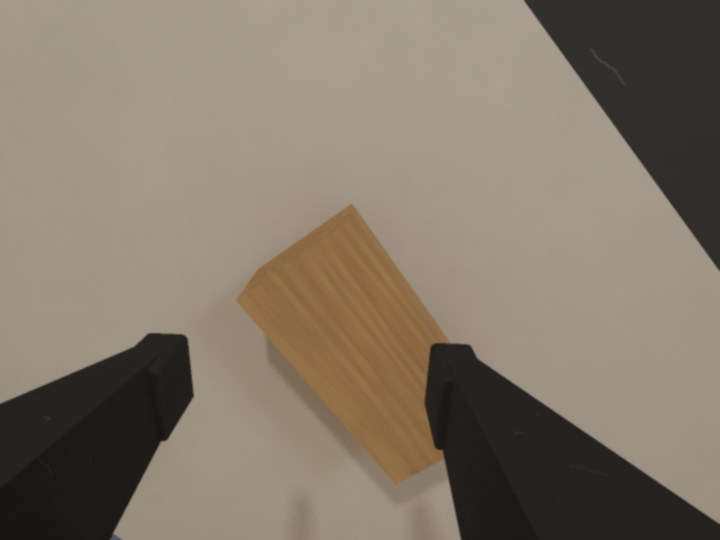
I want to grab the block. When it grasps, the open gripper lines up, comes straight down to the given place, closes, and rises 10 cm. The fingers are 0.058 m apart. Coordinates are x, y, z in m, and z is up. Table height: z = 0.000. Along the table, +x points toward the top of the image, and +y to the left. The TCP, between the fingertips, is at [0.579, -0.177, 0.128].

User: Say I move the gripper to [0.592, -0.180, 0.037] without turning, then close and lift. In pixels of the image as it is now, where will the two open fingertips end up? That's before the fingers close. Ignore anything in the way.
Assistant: [273, 228] and [404, 233]

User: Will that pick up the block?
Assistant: No.
